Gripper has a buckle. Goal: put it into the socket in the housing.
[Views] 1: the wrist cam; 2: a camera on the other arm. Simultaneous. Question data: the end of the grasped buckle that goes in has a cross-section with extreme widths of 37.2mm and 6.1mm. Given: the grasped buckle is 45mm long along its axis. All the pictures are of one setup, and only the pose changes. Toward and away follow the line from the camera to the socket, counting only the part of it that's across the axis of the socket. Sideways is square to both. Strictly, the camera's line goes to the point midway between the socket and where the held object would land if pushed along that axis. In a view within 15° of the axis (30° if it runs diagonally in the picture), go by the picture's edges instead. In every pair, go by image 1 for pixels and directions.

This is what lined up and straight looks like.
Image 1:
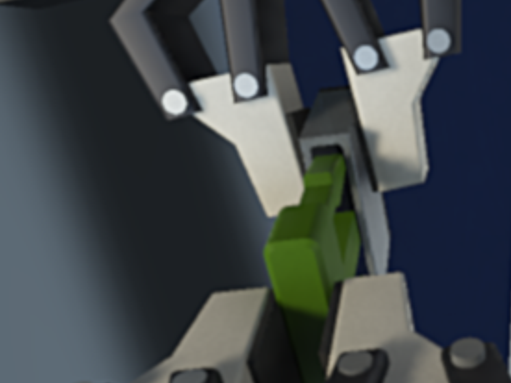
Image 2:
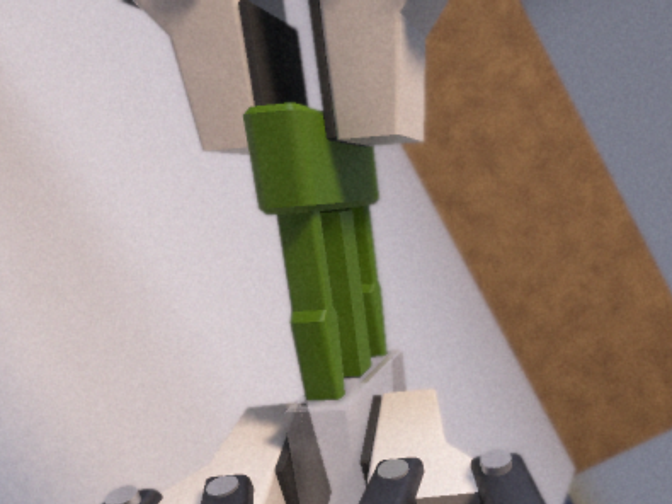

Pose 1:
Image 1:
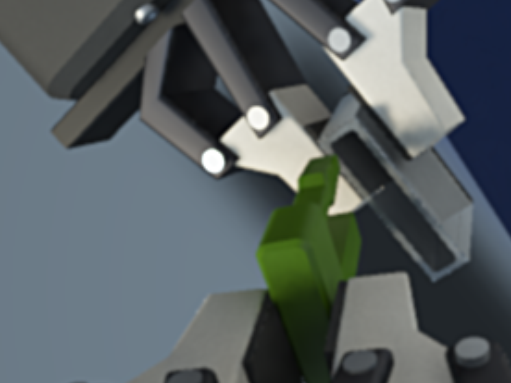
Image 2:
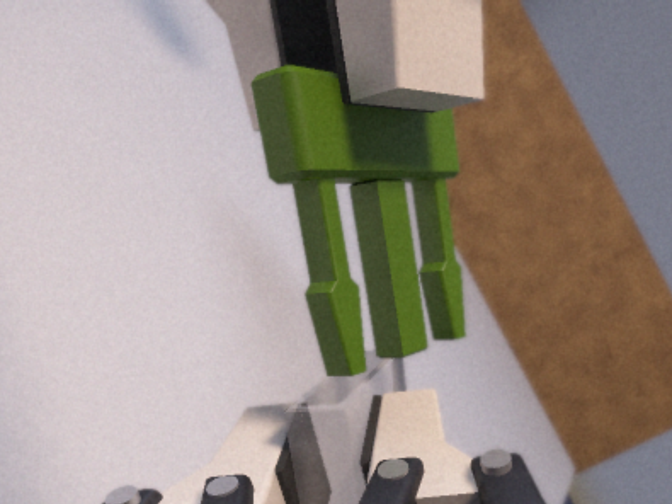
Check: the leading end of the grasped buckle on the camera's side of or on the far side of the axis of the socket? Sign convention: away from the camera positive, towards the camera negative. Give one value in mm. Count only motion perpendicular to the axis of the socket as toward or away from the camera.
+7
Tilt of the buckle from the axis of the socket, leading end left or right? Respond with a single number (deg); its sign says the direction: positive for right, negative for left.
-4

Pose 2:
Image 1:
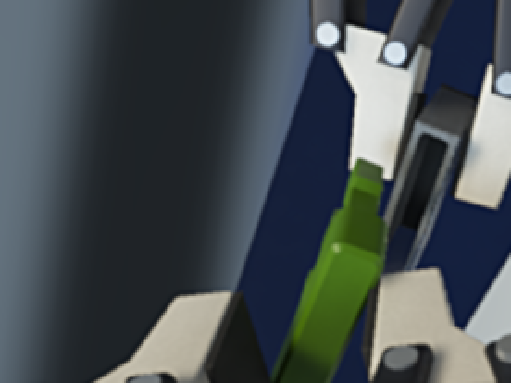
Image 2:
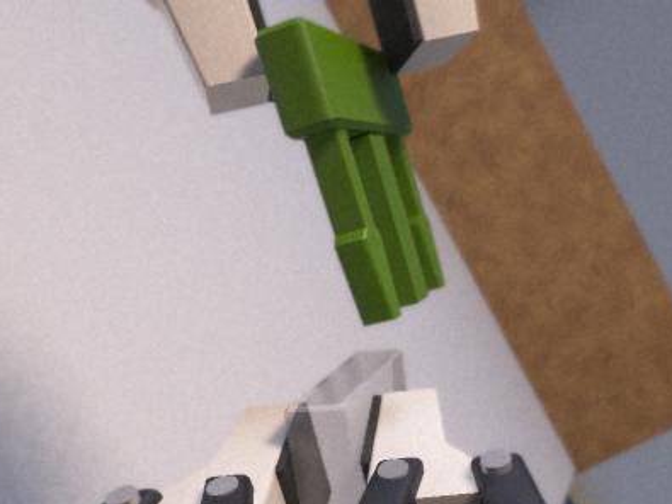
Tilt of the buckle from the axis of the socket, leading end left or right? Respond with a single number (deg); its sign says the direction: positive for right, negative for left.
-11

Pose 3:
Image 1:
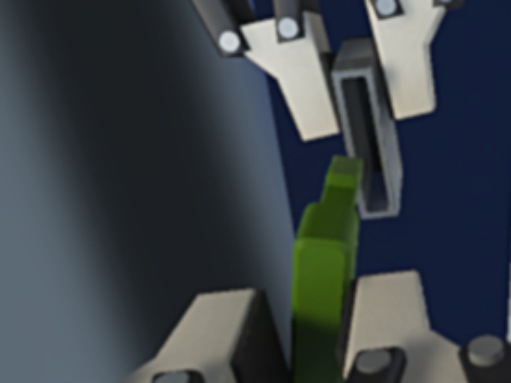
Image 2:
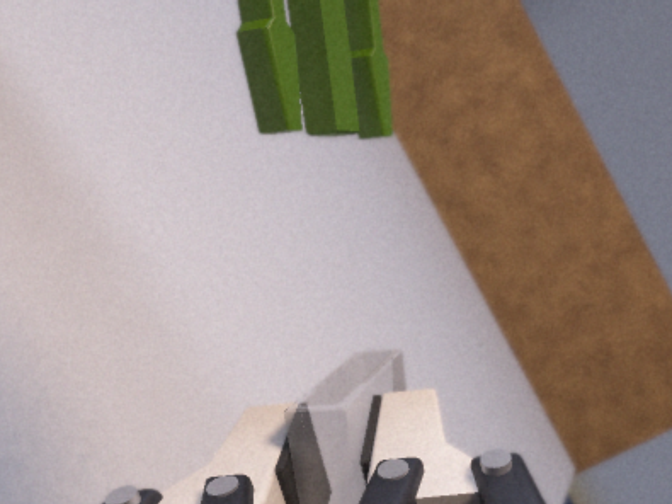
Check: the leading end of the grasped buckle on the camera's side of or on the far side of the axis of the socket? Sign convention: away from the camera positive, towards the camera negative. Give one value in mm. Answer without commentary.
+2
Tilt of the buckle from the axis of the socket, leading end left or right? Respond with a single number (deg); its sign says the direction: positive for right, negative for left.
0

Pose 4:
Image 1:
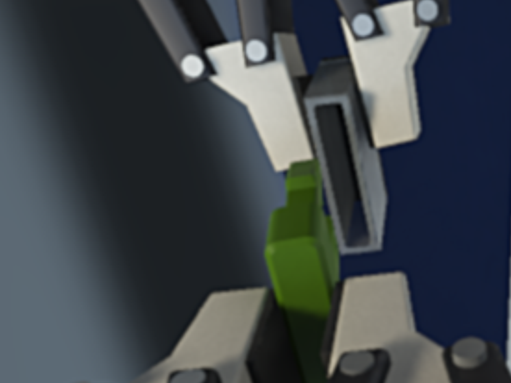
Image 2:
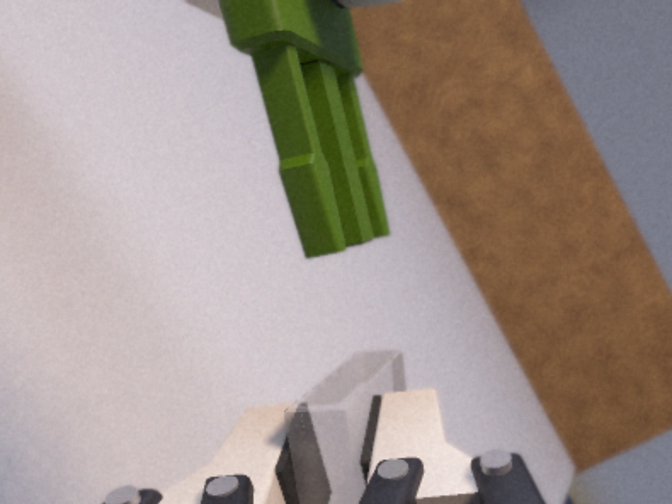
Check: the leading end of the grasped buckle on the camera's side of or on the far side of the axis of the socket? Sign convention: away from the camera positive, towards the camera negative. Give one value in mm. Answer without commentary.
+3
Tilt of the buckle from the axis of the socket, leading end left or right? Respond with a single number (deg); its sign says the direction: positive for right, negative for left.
-6

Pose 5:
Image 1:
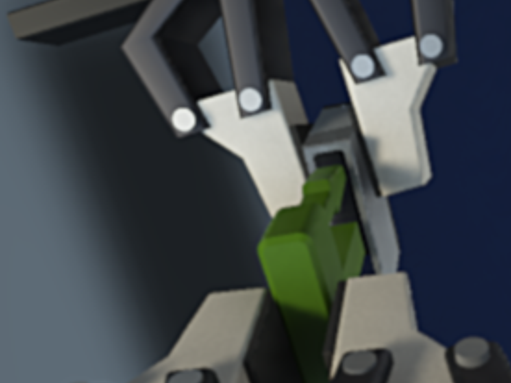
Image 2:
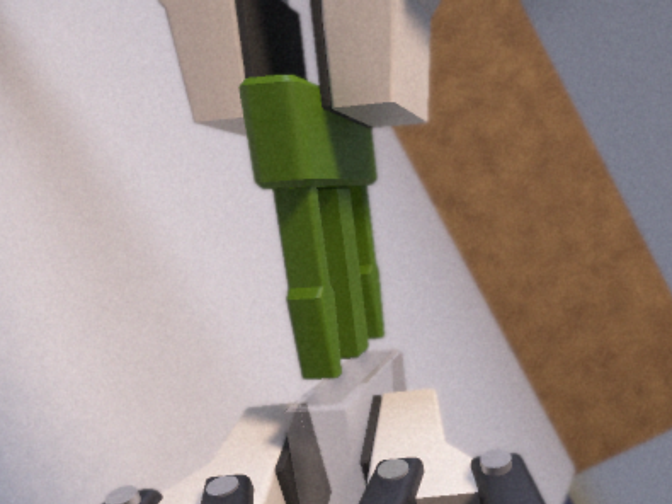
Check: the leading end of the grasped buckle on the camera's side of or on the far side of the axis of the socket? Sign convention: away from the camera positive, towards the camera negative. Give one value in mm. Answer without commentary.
0
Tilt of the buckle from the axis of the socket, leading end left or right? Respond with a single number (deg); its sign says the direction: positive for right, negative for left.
0
